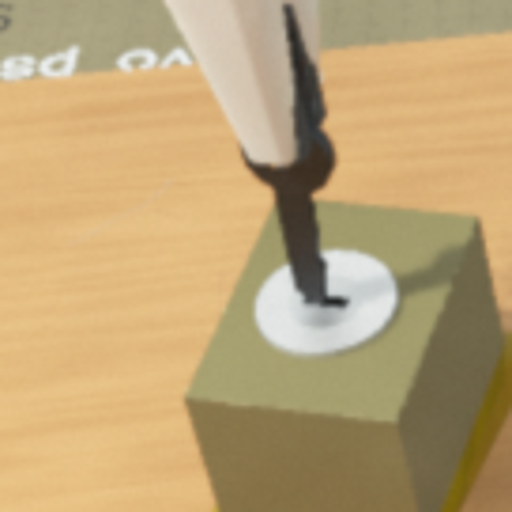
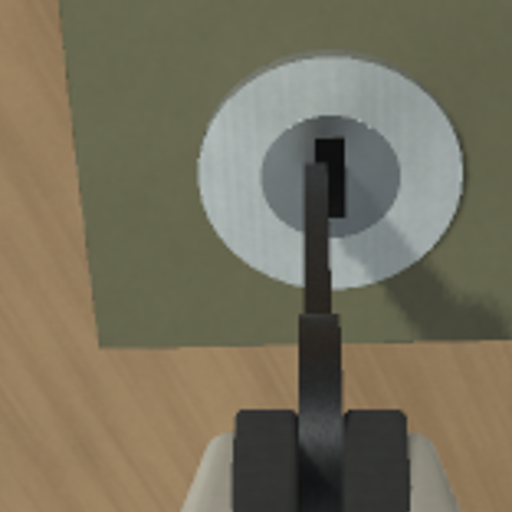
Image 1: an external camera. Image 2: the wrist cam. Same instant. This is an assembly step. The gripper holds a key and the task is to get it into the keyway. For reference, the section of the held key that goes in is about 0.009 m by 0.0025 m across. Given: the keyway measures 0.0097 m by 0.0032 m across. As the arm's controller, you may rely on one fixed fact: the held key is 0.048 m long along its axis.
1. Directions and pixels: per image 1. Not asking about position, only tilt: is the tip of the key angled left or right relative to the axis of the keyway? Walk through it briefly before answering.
Tip at [319, 298]
30 mm back along its center line: [295, 188]
If it were straight, that would be at [291, 189]
The difference has a component of 4.4 px right
At about 5.22 px/mm, that's 4.4 / 5.22 = 0.8 mm
Its rear end leans asin(0.8 / 30) = 2° that way, so its tip points left
Answer: Left
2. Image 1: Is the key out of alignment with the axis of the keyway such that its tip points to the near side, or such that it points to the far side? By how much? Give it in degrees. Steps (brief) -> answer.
Tip at [319, 298]
30 mm back along its center line: [295, 188]
If it were straight, that would be at [291, 189]
The difference has a component of 0.1 px to the far side
At about 3.48 px/mm, that's 0.1 / 3.48 = 0.0 mm
Its rear end leans asin(0.0 / 30) = 0° that way
Answer: 0 degrees
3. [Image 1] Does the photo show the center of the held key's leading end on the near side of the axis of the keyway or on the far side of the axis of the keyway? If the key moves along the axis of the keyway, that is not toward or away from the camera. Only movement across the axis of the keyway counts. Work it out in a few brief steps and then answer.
Image 1: tip at [319, 298], keyway at [326, 301]
Image 2: tip at [314, 186], keyway at [330, 178]
Let g be the gap along the axis, d the offset away from image 1's camera, and s the offset to the right in image 1
s ≈ -1.1 mm
In image 1 it looks 0.7 mm out along the axis: 0.72 g + 0.69 d = 0.7
In image 2 it looks 0.8 mm out along the axis: 0.49 g - 0.42 d + 0.76 s = 0.8
Solving: g = 2.2 mm, d = -1.3 mm
Answer: Near side
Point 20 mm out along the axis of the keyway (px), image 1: [307, 229]
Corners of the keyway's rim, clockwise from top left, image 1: [305, 292], [351, 297], [346, 309], [300, 304]
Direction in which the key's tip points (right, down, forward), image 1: [0.05, 0.69, 0.72]
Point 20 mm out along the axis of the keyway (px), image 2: [331, 280]
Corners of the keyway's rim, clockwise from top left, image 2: [314, 138], [344, 137], [346, 217], [316, 217]
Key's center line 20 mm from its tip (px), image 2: [316, 295]
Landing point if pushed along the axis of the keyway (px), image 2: [314, 175]
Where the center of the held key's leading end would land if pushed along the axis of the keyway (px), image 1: [321, 306]
